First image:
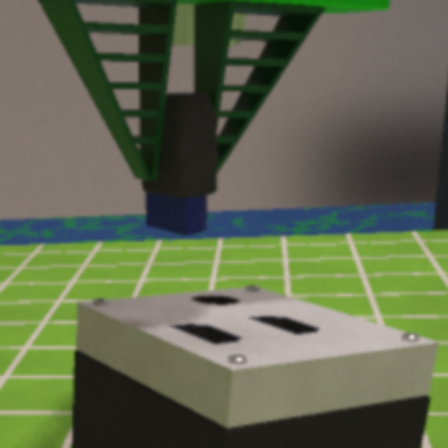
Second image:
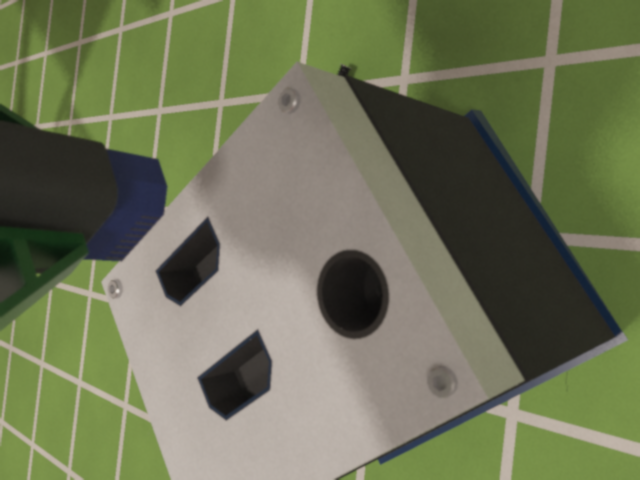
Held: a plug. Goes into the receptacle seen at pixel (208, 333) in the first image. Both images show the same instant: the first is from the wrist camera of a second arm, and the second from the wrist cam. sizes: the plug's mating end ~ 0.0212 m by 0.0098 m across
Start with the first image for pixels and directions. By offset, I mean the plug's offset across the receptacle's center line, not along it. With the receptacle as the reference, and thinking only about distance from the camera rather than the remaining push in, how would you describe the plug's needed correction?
Closer to the camera
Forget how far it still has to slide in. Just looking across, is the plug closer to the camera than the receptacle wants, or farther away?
farther away
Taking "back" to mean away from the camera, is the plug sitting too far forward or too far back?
too far back
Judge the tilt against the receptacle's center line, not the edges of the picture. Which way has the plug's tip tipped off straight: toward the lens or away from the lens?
Away from the lens, by 3°.
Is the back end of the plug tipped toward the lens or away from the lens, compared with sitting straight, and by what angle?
Toward the lens, 3°
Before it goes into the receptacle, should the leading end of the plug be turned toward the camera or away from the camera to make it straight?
toward
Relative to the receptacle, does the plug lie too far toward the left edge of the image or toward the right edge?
It lies too far toward the left edge.
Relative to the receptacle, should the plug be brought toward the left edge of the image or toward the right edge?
It should be brought toward the right edge.
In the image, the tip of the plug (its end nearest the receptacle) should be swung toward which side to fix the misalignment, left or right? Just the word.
left
